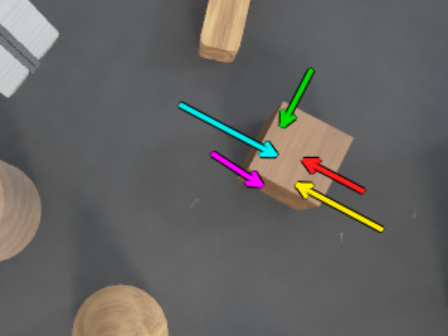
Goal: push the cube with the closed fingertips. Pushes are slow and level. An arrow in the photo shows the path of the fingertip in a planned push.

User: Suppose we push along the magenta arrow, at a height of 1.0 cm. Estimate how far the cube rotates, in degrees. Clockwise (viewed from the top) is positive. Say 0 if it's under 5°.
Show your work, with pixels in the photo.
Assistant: The push goes from (213, 154) to (260, 184).
In the photo, it goes mostly right.
The center of mass is at (290, 159). Projected to the push's height, it's at (285, 161).
The push's line passes below the center of mass.
Pushing right, below the center of mass, turns it counterclockwise.
Answer: -17
